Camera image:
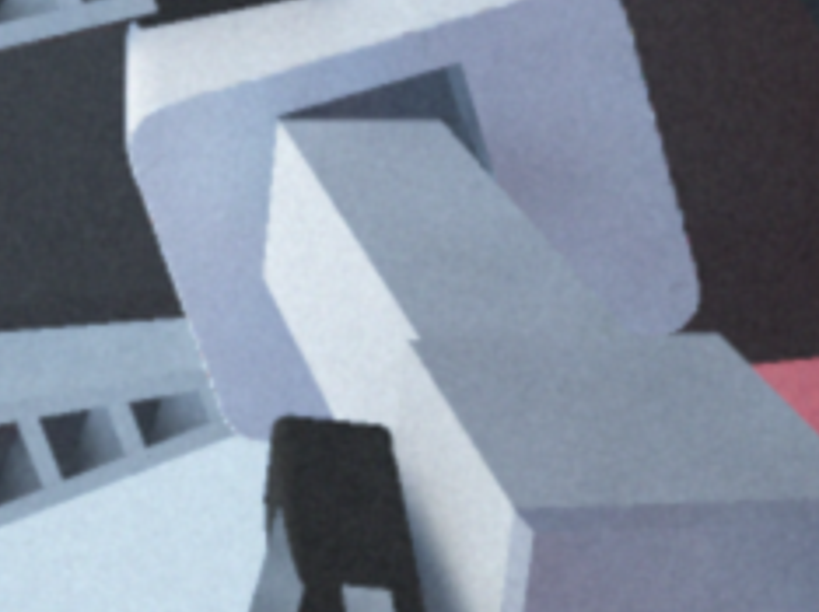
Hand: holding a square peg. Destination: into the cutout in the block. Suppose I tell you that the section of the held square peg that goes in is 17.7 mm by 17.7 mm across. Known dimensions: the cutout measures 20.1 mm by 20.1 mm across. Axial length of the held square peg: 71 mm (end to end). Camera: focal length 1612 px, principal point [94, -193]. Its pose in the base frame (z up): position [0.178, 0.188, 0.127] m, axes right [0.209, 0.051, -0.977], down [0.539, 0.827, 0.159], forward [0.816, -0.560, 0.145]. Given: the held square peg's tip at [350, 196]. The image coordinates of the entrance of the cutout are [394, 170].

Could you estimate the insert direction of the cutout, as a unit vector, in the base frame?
[0.65, -0.75, 0.08]
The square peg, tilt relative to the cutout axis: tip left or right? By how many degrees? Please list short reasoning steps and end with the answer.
Tip at [350, 196]
50 mm back along its center line: [546, 485]
If it were straight, that would be at [437, 519]
The difference has a component of 113.8 px right
At about 13.23 px/mm, that's 113.8 / 13.23 = 8.6 mm
Its tail end leans asin(8.6 / 50) = 10° that way, so its tip points left
=> Left, 10°
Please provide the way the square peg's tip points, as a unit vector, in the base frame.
[0.65, -0.72, 0.25]
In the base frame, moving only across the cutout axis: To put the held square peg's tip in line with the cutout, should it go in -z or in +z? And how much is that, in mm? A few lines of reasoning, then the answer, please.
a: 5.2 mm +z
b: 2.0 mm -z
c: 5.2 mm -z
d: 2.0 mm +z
Move right ≈ 5.3 mm, along [-0.03, -0.13, -0.99]
Move away from the camera ≈ -0.1 mm, along [0.76, 0.64, -0.11]
z: 5.3 × -0.99 + -0.1 × -0.11 = -5.2 mm
=> c
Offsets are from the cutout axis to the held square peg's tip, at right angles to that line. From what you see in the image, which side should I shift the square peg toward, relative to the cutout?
The right
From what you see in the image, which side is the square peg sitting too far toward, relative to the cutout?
The left
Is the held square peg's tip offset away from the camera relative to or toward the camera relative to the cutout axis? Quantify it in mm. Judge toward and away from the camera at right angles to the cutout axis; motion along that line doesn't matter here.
Away, 0.1 mm
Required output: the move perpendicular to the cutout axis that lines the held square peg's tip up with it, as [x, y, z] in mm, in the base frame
[-0.3, -0.8, -5.2]
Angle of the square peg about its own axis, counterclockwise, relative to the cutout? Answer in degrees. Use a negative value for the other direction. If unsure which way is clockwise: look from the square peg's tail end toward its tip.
-23
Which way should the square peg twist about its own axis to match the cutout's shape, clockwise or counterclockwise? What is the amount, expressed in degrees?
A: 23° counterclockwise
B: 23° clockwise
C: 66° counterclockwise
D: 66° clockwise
A
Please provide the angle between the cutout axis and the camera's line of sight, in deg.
29°
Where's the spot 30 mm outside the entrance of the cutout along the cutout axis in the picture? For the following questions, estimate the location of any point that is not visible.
[448, 331]
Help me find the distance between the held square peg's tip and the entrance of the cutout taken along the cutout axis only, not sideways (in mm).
2.5 mm
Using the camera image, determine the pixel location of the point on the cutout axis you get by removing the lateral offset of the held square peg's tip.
[398, 182]
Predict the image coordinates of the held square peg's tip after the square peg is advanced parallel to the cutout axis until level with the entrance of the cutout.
[347, 184]
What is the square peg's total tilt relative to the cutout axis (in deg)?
10°
